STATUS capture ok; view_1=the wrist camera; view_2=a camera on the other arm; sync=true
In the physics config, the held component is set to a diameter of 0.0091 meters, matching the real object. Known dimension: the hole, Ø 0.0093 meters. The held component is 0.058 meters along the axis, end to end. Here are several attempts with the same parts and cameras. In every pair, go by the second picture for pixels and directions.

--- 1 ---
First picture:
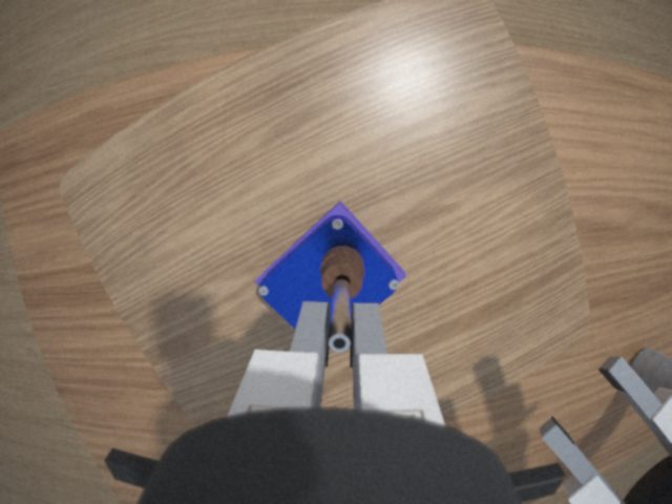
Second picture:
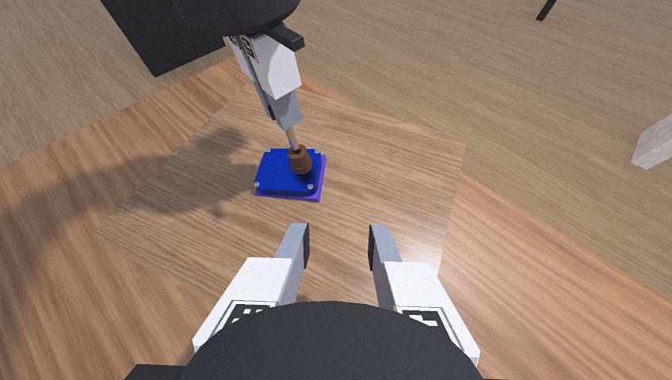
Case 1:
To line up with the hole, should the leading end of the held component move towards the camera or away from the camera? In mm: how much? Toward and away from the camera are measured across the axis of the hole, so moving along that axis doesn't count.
0 mm

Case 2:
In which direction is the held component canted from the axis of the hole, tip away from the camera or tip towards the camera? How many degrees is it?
0°

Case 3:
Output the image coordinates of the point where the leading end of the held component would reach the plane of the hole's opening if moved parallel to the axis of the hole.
[296, 151]

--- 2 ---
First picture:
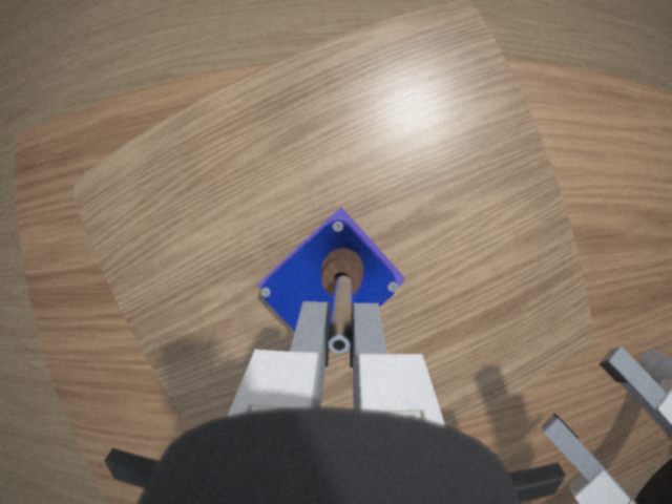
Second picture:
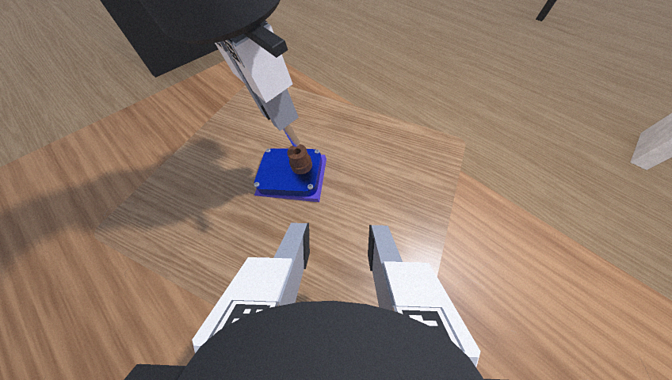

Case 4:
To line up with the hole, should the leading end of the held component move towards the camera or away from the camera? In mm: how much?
Away, 1 mm

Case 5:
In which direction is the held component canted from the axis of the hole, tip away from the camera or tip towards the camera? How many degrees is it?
Away, 3°

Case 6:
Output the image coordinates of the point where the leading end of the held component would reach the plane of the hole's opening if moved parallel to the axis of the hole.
[298, 151]

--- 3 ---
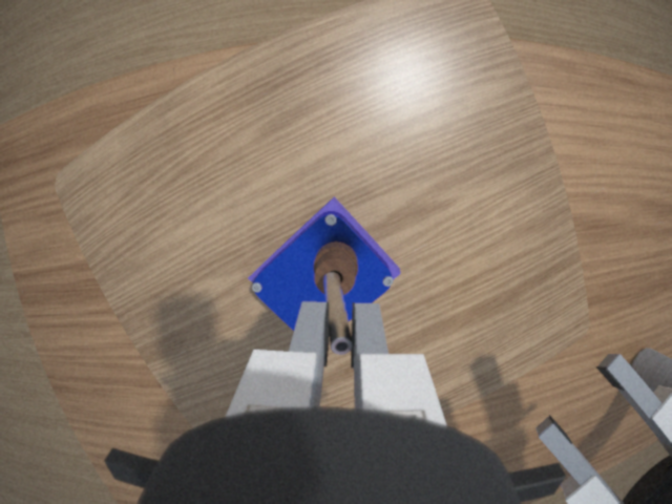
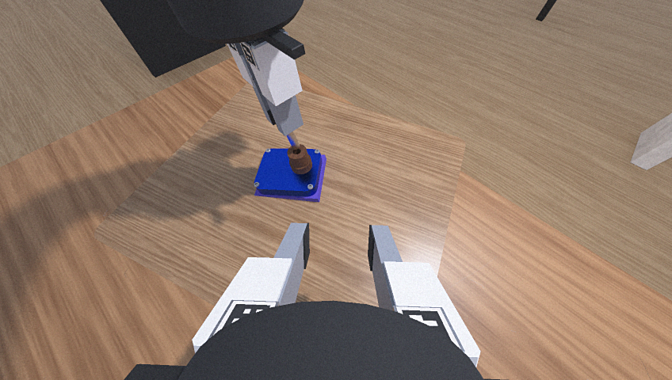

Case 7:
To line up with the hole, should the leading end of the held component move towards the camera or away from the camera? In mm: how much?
Towards, 2 mm

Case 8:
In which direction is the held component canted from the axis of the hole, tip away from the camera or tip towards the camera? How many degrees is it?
Away, 8°

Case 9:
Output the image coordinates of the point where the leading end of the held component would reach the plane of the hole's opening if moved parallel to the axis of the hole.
[297, 149]
